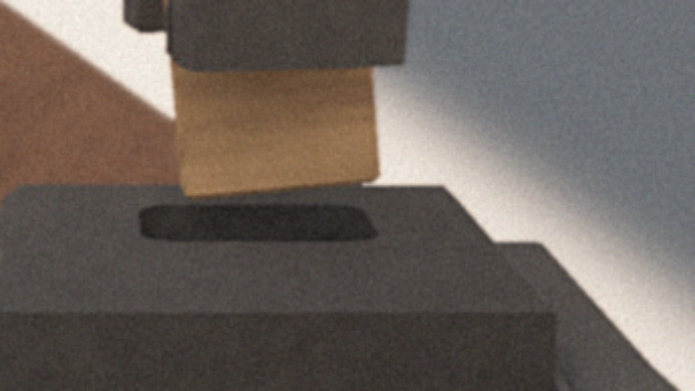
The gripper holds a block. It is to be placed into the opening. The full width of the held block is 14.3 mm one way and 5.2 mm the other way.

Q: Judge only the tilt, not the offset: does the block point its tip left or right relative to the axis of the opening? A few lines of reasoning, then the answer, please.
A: Tip at (278, 182)
10 mm back along its center line: (267, 49)
If it were straight, that would be at (280, 48)
The difference has a component of 12.7 px left
At about 13.82 px/mm, that's 12.7 / 13.82 = 0.9 mm
Its back end leans asin(0.9 / 10) = 5° that way, so its tip points right
Answer: right

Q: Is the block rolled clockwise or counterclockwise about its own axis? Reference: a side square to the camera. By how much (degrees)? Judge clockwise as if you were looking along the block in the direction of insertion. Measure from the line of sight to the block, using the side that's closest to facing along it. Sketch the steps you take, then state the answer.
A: Across its tip, its midline runs from (189, 191) to (368, 173)
Square to the camera, that would run from (189, 187) to (369, 177)
So it's rolled about 7° counterclockwise
Answer: counterclockwise, 7°

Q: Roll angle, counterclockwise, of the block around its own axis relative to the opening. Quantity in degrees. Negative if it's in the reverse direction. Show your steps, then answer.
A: Across its tip, its midline runs from (189, 191) to (368, 173)
Matched to the opening, that would run from (189, 190) to (368, 174)
So it's rolled about 1° counterclockwise
Answer: 1

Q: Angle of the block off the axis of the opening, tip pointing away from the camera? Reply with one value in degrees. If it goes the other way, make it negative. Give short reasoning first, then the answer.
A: If it were straight, the block would be seen about 73° from end-on
It's seen about 71° from end-on
Its back end leans 73 - 71 = 2° toward the camera, so its tip points away from the camera
Answer: 2

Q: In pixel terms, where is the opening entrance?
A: (255, 222)

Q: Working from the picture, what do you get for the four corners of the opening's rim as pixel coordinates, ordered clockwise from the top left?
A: (138, 204), (360, 204), (383, 241), (140, 241)

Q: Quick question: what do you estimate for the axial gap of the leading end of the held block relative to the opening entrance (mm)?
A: 2.9 mm

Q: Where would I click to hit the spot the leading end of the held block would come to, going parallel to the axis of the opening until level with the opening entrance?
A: (278, 221)

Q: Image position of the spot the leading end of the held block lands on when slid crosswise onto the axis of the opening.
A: (256, 183)
